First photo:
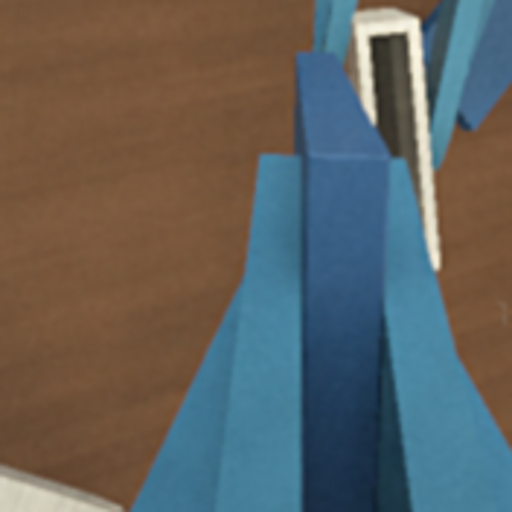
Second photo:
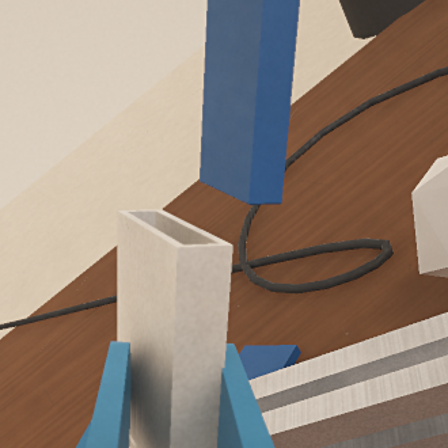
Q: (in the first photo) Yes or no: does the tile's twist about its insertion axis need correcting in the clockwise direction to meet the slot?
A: No
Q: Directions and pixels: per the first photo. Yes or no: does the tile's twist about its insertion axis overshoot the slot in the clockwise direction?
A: Yes
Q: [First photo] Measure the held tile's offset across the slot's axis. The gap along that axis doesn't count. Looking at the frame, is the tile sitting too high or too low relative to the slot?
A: Too low
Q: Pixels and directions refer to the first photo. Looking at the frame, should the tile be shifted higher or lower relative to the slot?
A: Higher
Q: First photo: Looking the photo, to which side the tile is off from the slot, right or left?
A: Left
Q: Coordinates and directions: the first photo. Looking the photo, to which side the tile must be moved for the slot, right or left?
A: Right
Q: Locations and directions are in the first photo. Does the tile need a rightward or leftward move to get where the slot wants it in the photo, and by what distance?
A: Rightward, 10.8 mm
